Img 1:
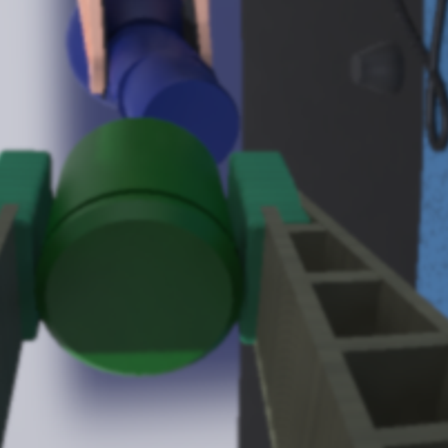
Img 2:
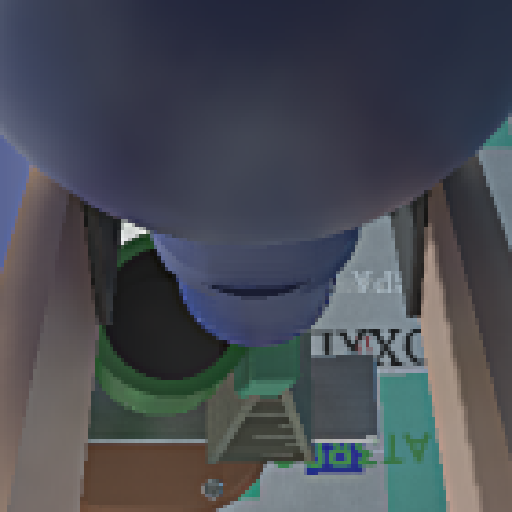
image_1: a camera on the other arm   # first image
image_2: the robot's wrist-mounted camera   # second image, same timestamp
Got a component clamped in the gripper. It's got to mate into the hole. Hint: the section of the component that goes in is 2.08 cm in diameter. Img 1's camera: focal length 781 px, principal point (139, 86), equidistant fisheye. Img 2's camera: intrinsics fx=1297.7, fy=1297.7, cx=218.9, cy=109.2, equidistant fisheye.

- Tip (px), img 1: (189, 128)
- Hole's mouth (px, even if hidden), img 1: (139, 194)
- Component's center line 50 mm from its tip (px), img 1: (153, 72)
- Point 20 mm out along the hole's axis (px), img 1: (140, 149)
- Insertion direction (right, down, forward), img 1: [0.00, 0.29, -0.96]
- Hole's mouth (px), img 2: (169, 312)
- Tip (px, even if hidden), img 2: (257, 271)
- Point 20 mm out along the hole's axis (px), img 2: (178, 287)
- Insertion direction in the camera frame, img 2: [-0.09, 0.32, 0.94]
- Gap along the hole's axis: 31.3 mm
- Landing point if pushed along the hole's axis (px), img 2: (232, 312)
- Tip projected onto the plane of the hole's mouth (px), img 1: (201, 194)
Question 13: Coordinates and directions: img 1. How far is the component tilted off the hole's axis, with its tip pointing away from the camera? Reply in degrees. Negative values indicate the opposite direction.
-2.1
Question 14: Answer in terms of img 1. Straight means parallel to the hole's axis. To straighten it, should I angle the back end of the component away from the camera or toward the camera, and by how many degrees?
Toward the camera, 2.1 degrees
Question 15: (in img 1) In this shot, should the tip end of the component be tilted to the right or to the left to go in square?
It should be tilted to the left.
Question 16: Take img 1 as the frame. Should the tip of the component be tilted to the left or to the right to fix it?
The tip should be tilted to the left.
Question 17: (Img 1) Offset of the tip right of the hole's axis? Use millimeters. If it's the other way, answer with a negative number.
9.7
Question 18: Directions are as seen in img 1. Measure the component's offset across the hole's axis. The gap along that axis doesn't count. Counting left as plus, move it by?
9.7 mm
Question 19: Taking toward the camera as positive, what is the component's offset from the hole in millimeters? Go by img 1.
-0.9 mm
